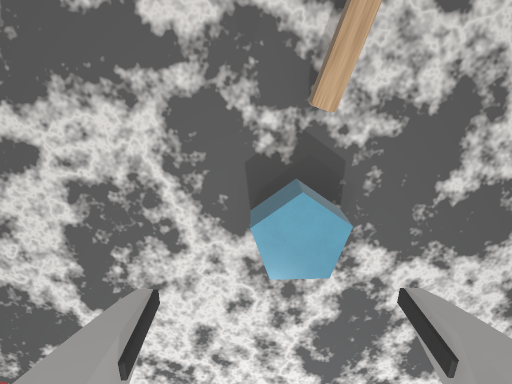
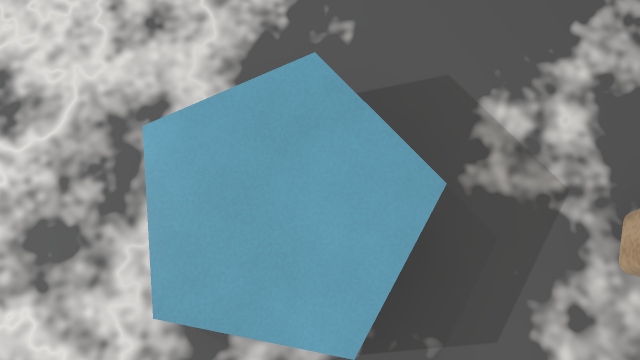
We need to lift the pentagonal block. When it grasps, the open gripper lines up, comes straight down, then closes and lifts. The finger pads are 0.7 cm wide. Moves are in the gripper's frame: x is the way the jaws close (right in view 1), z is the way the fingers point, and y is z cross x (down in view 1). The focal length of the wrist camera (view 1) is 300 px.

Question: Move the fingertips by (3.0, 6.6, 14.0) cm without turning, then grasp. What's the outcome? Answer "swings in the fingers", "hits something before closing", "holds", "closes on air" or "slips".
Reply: holds

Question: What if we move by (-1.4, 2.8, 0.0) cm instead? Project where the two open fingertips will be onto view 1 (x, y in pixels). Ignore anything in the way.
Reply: (130, 355) and (351, 353)

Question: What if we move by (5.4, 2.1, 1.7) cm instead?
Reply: (294, 308) and (490, 307)

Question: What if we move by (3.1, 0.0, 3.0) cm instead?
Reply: (244, 253) and (434, 253)

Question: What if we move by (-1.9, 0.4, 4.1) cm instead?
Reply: (146, 249) and (323, 248)
